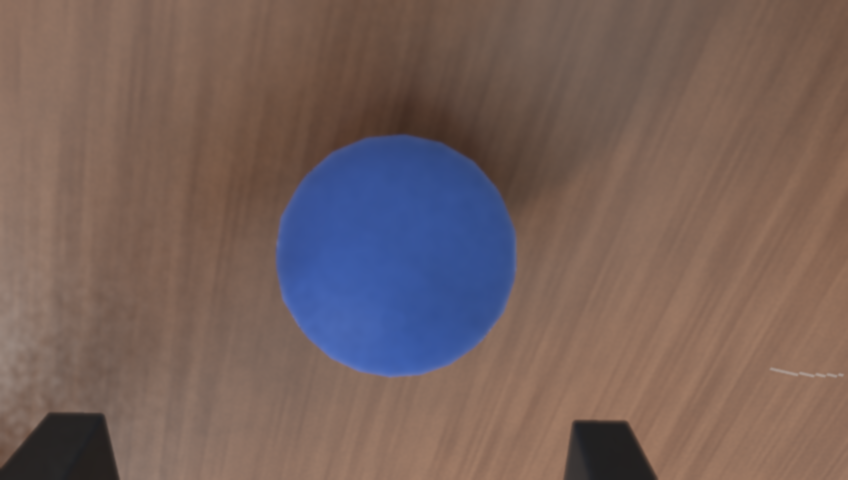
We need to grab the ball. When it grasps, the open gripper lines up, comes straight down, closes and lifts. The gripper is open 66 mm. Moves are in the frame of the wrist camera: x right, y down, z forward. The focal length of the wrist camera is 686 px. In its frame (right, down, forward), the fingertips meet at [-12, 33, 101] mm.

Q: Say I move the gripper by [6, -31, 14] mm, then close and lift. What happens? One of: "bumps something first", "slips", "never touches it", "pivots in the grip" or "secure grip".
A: secure grip
